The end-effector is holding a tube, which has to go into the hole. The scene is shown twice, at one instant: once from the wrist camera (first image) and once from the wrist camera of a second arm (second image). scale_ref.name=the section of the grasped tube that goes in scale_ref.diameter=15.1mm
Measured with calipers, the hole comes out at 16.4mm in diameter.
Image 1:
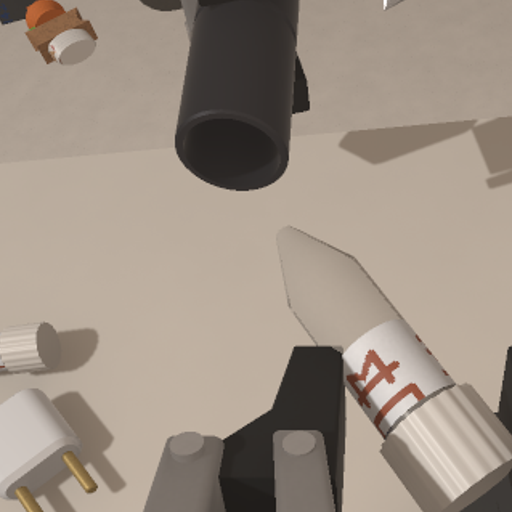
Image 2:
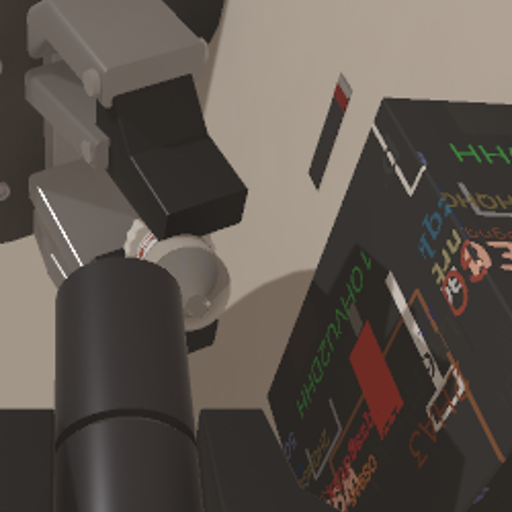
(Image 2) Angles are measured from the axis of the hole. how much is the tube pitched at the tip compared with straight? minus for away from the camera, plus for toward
+34.2°
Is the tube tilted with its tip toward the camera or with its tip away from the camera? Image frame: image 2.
It's tilted 34.2° with its tip toward the camera.
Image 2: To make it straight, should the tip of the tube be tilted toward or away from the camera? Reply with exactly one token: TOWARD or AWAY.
AWAY
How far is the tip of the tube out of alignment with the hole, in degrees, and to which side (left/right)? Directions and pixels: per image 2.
3.6 degrees, right
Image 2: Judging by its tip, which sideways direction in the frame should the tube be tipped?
Left
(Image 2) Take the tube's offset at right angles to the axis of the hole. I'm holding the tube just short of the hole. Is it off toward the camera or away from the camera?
It's off away from the camera.
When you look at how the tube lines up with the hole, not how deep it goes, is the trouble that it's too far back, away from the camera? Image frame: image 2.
Yes
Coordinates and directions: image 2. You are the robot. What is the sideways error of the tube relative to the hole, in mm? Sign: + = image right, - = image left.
+12.4 mm
